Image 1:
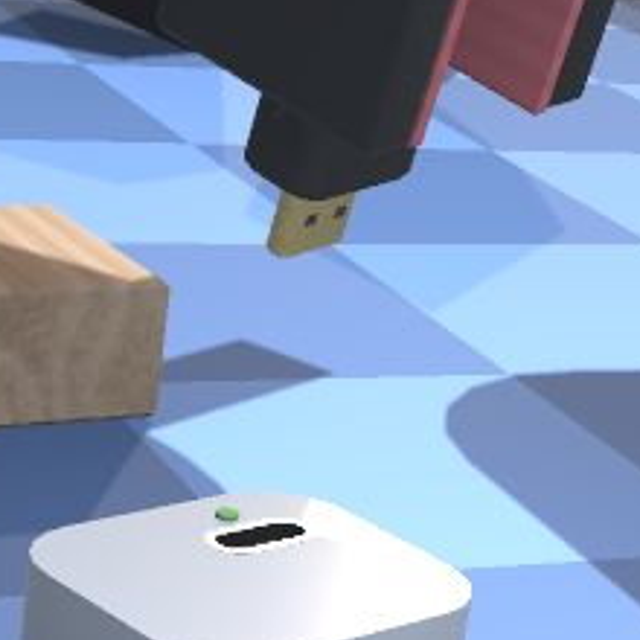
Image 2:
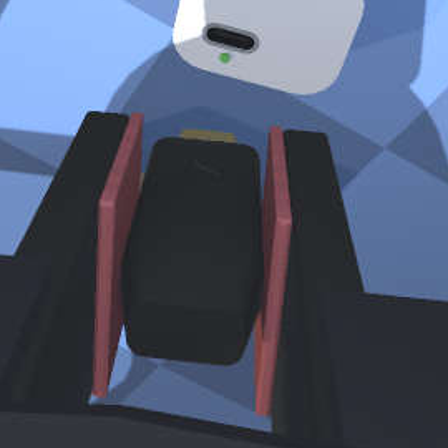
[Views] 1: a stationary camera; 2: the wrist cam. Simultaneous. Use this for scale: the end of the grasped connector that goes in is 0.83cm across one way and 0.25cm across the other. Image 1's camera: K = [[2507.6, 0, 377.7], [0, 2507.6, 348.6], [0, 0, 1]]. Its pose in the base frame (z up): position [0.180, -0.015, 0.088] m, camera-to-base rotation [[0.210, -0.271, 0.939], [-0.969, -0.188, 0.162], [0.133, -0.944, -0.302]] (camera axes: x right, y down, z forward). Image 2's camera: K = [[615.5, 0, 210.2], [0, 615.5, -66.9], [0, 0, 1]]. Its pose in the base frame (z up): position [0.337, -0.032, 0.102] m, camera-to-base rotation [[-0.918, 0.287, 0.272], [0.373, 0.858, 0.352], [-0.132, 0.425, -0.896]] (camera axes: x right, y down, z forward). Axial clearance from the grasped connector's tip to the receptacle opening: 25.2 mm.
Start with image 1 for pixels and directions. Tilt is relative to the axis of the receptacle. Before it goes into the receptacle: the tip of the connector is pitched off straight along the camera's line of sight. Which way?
Away from the lens
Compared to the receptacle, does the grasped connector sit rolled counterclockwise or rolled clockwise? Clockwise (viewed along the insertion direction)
counterclockwise
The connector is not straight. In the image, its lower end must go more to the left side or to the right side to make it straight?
right
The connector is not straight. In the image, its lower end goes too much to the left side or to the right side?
left
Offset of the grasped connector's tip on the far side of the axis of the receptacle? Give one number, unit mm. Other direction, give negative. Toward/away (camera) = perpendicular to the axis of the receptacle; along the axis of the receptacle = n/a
1
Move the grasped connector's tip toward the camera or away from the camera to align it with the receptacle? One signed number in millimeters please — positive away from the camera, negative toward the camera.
-1
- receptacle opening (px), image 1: x=261, y=535
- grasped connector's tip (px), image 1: x=303, y=244
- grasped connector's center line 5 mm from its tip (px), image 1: x=319, y=190
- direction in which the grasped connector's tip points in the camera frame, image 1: [-0.27, 0.84, 0.46]
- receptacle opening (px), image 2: x=230, y=38
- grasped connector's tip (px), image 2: x=208, y=137
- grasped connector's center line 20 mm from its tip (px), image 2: x=197, y=231
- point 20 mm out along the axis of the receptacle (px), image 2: x=216, y=113
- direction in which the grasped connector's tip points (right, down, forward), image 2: [0.06, -0.21, 0.98]
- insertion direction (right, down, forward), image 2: [0.13, -0.42, 0.90]
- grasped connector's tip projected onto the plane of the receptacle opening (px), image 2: x=226, y=38
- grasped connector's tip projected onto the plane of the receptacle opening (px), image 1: x=265, y=533
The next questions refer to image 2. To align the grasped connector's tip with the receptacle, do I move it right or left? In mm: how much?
1 mm right
